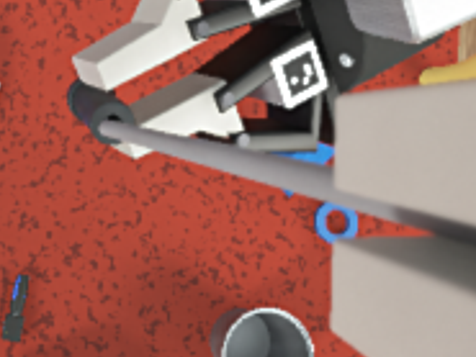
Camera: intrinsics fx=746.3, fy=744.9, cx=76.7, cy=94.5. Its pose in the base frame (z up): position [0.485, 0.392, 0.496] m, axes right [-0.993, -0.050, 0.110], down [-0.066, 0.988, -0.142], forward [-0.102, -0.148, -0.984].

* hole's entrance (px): [113, 124]
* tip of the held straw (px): [107, 128]
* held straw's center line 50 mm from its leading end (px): [160, 141]
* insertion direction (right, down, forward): [-0.17, -0.21, 0.96]
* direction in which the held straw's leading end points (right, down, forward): [-0.20, -0.02, 0.98]
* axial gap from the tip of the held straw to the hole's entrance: 5.9 mm
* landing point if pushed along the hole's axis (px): [103, 122]
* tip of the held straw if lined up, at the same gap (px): [117, 129]
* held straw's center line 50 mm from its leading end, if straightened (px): [153, 185]

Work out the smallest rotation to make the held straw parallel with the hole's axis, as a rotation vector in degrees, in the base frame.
[-11, 1, -1]

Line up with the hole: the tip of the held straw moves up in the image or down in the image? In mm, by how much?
down, 0.5 mm

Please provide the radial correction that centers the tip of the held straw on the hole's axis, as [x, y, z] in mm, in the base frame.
[-3.1, 0.1, -0.3]

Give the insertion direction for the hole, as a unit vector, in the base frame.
[0.08, -0.34, -0.94]

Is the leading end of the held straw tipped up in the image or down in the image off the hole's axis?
down

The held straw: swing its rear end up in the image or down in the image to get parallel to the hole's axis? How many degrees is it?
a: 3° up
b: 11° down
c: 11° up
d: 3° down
b

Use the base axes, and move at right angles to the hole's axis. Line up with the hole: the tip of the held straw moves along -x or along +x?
-x

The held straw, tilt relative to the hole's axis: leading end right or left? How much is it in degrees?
left, 2°

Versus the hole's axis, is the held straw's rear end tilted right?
yes
